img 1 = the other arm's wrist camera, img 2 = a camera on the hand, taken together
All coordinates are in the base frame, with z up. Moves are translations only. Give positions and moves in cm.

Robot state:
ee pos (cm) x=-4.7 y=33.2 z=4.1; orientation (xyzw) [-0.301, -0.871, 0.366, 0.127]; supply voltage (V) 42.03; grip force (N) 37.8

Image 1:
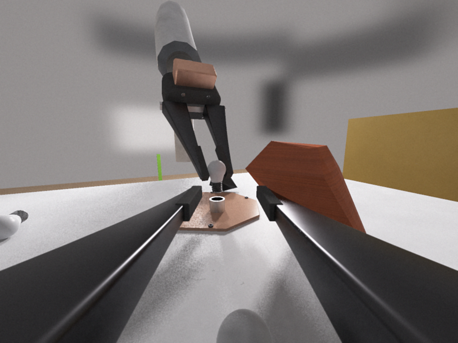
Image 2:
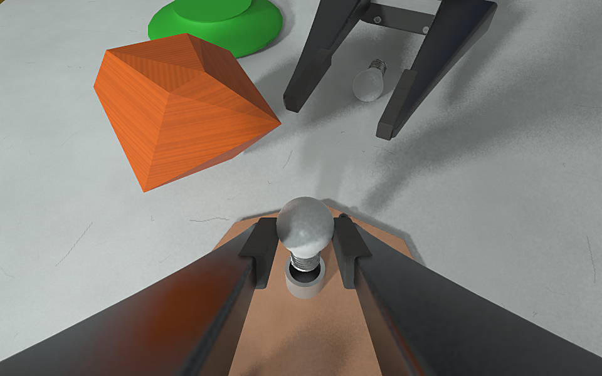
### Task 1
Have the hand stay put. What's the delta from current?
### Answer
x=0.0 y=0.0 z=0.0
